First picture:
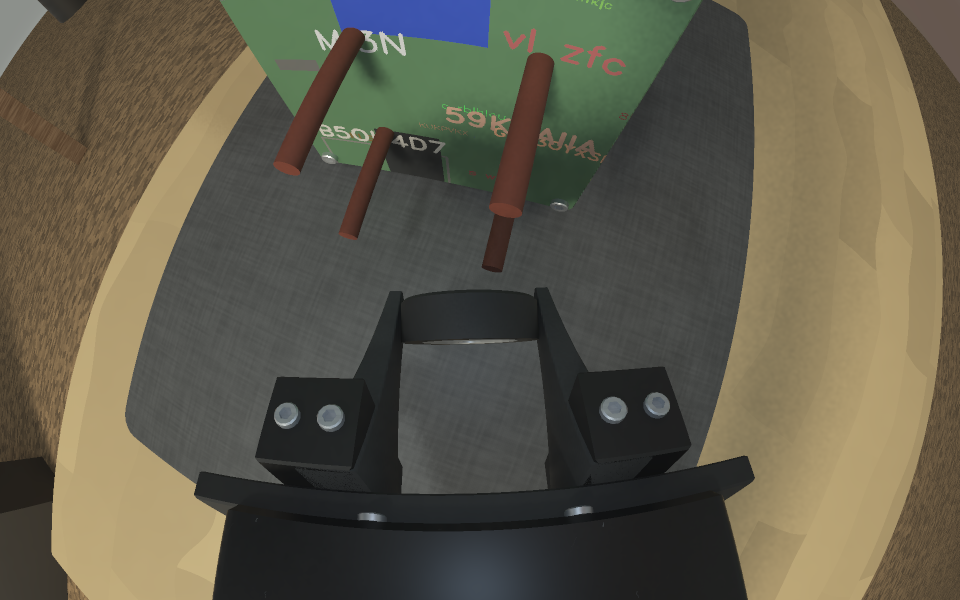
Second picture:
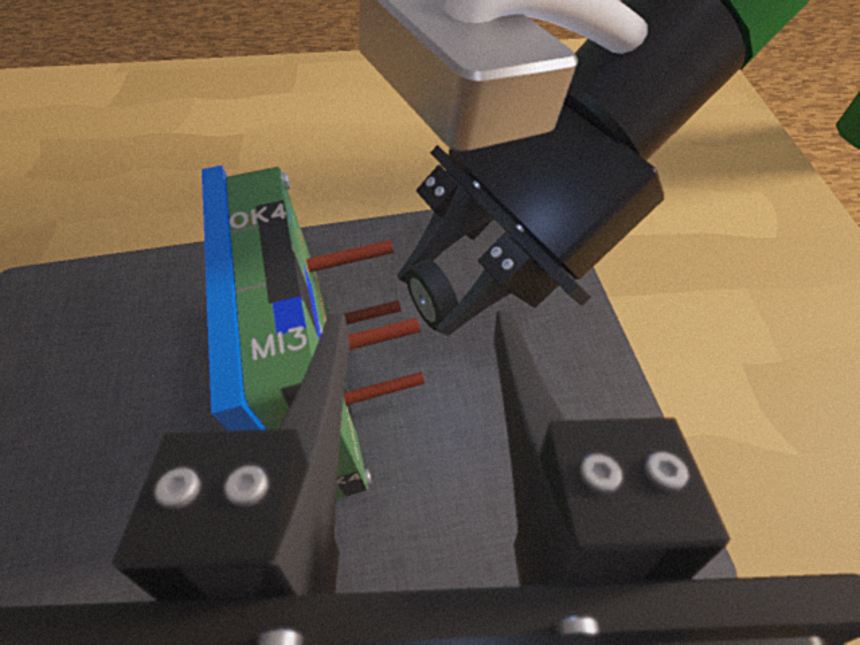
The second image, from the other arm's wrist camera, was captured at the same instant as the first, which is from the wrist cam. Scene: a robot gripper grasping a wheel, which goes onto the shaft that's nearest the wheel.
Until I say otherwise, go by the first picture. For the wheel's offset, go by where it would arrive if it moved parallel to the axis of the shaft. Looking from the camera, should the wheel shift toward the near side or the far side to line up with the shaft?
Far side
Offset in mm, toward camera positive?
4.9 mm
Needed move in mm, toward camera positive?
-4.9 mm
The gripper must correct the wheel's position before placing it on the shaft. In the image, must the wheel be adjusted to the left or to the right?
To the right
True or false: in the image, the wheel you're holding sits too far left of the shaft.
True
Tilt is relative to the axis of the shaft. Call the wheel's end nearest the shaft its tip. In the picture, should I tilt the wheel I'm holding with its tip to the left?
No
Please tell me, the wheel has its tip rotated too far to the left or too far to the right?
Too far to the left.
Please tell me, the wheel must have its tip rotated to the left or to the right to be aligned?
To the right.
